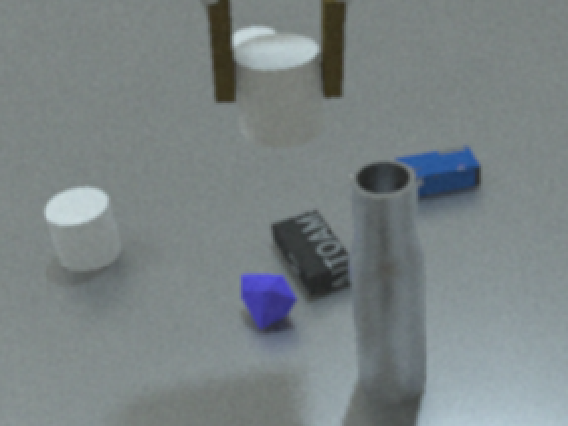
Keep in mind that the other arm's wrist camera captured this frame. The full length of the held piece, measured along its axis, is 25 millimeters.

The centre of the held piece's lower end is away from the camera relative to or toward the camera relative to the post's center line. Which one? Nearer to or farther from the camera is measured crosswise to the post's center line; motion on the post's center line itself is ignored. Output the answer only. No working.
Away
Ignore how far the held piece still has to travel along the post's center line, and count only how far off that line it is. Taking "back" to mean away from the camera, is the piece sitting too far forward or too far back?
too far back
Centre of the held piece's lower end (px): (283, 126)
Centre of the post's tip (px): (383, 178)
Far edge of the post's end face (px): (380, 159)
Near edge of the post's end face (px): (386, 198)
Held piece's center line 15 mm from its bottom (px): (278, 81)
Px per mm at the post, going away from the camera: 2.0
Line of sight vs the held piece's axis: 60°
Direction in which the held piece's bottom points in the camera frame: [0.00, 0.83, 0.56]
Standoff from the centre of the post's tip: 11.4 mm
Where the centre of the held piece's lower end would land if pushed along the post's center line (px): (287, 157)
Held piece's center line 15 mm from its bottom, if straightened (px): (277, 82)
